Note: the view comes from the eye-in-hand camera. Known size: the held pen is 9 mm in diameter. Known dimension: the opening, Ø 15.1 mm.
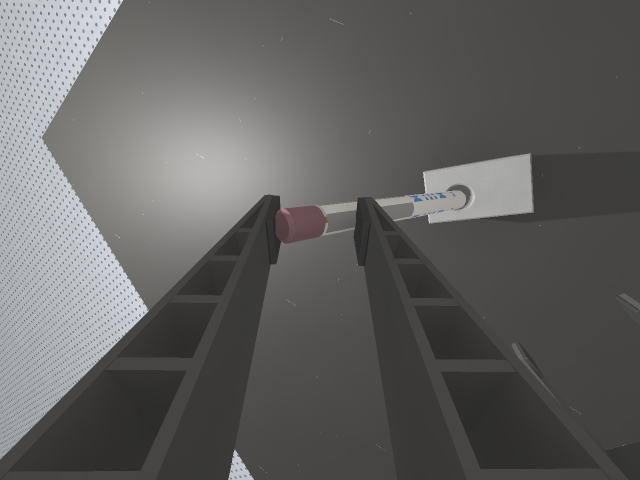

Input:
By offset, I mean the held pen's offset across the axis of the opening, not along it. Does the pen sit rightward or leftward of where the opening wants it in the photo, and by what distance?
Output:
Rightward, 3.5 mm
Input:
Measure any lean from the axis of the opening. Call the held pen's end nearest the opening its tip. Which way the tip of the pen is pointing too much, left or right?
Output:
It points too much to the right.
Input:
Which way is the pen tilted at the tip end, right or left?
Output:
Right
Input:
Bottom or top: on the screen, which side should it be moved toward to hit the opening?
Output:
bottom
